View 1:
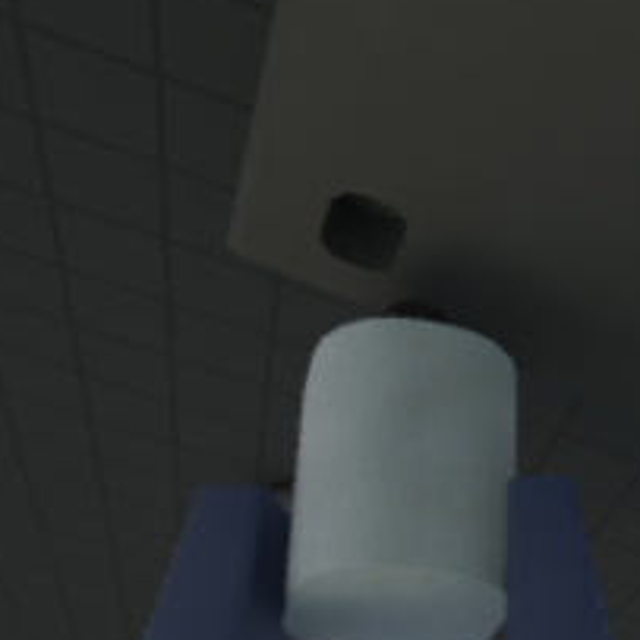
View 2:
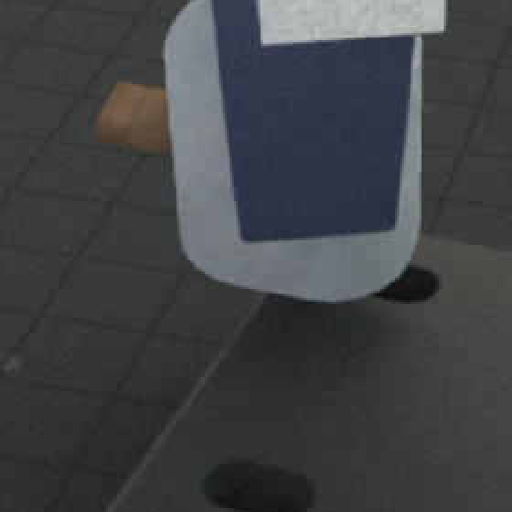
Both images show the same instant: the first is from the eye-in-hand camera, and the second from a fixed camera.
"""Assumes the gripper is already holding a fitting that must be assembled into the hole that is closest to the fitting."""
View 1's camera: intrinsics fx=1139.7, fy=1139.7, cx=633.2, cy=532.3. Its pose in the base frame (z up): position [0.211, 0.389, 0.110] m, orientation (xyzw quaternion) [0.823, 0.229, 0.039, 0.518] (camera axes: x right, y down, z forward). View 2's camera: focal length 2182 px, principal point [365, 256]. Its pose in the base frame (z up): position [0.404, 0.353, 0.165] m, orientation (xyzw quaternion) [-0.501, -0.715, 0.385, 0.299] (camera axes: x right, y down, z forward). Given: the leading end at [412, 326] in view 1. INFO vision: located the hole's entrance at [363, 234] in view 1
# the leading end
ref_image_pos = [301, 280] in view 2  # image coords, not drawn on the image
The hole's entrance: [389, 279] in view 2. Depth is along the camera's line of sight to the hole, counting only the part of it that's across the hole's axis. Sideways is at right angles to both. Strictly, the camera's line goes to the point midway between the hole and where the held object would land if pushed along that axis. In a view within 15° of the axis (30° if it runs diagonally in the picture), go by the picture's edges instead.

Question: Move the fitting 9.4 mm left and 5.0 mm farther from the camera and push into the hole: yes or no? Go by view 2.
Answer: No. That move goes the wrong way. Swing the fitting's back end 3 degrees right and 12 degrees farther from the camera, pivoting on its leading end. Twist it 3 degrees clockwise, as seen from its back end. Shift the fitting 9.4 mm right and 5.0 mm farther from the camera. Then guide it straight in.
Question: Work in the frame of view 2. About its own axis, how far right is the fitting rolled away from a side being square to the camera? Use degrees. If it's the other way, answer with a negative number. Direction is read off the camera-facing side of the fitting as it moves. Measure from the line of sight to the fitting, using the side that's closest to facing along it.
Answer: -18
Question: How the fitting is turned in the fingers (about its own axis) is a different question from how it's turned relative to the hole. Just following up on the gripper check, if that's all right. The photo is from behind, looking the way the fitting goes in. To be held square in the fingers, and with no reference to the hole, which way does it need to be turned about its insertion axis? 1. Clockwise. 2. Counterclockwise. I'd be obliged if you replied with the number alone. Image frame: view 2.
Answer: 2
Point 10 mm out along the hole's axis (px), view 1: [333, 316]
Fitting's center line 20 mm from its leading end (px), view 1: [402, 502]
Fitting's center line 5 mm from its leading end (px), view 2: [300, 245]
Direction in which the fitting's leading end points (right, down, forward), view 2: [0.01, 0.72, 0.69]
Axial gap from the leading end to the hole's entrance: 2.6 mm
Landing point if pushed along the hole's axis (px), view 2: [301, 300]
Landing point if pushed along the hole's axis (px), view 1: [418, 306]
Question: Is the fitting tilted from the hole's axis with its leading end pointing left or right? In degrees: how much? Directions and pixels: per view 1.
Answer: 12 degrees left
